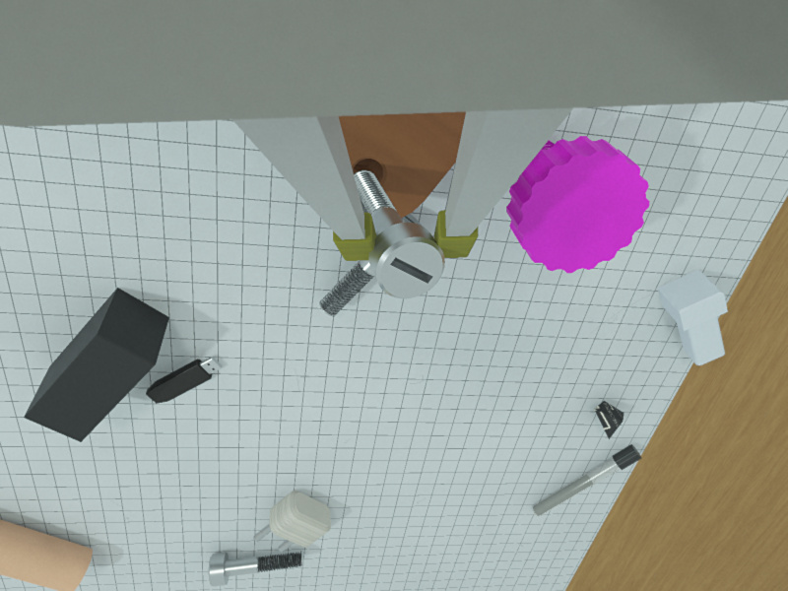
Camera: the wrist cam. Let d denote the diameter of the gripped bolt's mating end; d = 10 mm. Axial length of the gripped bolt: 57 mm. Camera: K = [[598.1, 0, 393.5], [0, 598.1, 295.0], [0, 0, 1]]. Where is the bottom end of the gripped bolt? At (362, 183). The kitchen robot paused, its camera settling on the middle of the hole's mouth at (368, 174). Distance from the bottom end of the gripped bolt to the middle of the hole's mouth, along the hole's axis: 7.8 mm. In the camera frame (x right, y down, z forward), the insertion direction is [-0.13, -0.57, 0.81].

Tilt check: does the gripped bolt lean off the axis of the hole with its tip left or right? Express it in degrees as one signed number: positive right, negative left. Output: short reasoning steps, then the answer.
Tip at (362, 183)
50 mm back along its center line: (404, 257)
If it were straight, that would be at (379, 260)
The difference has a component of 25.2 px right
At about 3.7 px/mm, that's 25.2 / 3.7 = 6.8 mm
Its tail end leans asin(6.8 / 50) = 8° that way, so its tip points left
=> -8
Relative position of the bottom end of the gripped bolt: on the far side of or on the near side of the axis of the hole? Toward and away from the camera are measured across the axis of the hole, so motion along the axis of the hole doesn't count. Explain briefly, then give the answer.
Tip at (362, 183), hole at (368, 174)
Gap along the axis ≈ 7.8 mm
Pushed straight in, it lands at (360, 174)
Its miss has a component of 1.9 px to the near side
Scale that way ≈ 2.68 px/mm
Offset = 1.9 / 2.68 = 0.7 mm
=> Near side
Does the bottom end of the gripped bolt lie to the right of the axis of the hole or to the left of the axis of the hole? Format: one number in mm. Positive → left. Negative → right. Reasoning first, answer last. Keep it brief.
Tip at (362, 183), hole at (368, 174)
Gap along the axis ≈ 7.8 mm
Pushed straight in, it lands at (360, 174)
Its miss has a component of 7.2 px left
Scale that way ≈ 2.87 px/mm
Offset = 7.2 / 2.87 = 2.5 mm
=> 2.5
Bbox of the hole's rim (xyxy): [352, 159, 383, 189]
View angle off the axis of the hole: 24°
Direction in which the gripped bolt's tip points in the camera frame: [-0.27, -0.55, 0.79]
